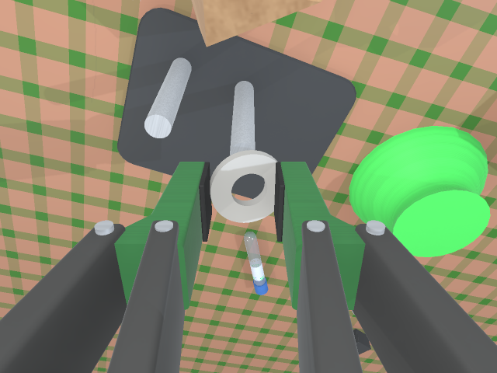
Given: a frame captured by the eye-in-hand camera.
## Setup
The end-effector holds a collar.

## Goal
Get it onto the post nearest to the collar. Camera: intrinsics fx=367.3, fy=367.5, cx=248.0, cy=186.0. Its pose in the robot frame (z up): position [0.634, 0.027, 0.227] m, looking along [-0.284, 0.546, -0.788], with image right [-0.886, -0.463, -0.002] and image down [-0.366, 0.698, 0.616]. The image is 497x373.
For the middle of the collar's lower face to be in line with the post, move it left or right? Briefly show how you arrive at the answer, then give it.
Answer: Leading end at (247, 185), post at (242, 153)
Gap along the axis ≈ 6.4 mm
Pushed straight on, it lands at (247, 175)
Its miss has a component of 5.2 px right
Scale that way ≈ 2.54 px/mm
Offset = 5.2 / 2.54 = 2.0 mm
Answer: left

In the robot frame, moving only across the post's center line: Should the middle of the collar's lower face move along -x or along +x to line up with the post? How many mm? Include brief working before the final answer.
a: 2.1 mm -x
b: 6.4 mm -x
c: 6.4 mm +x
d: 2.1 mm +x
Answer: Move right ≈ -2.0 mm, along [-0.90, -0.45, 0.00]
Move to the far side ≈ -10.3 mm, along [-0.45, 0.90, 0.00]
x: -2.0 × -0.9 + -10.3 × -0.45 = 6.4 mm
Answer: c

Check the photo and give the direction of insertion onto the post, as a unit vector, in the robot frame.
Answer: [0.00, 0.00, -1.00]

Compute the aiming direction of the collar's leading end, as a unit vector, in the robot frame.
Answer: [0.14, 0.23, -0.96]

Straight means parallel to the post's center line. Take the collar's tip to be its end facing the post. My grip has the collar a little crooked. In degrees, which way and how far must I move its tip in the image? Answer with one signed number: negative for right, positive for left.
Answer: -13°

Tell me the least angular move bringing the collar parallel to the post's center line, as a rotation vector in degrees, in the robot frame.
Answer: [-13, 8, 0]

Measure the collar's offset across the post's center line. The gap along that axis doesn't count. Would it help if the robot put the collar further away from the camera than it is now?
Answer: No

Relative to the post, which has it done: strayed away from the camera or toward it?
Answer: away

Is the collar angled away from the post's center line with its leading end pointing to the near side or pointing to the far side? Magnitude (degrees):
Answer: far side, 9°

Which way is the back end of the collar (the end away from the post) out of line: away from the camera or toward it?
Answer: Toward it
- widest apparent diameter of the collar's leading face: 76 px
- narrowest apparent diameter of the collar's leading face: 65 px
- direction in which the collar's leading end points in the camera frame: [-0.23, -0.48, 0.85]
